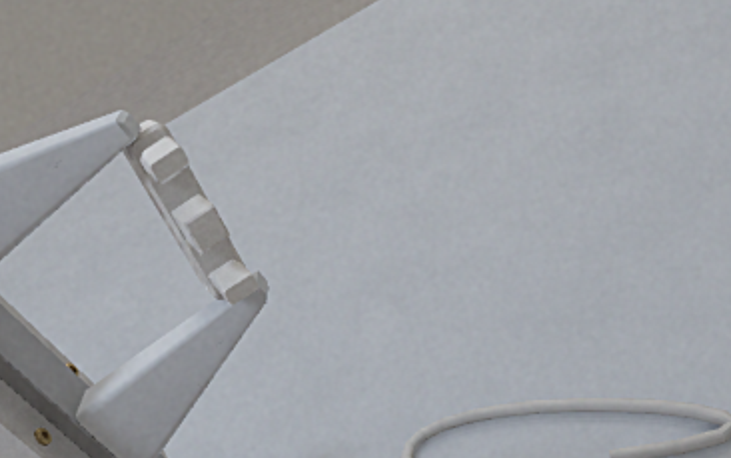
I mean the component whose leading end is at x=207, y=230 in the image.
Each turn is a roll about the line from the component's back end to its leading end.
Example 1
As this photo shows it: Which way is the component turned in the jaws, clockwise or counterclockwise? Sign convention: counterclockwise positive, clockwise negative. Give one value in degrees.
-10
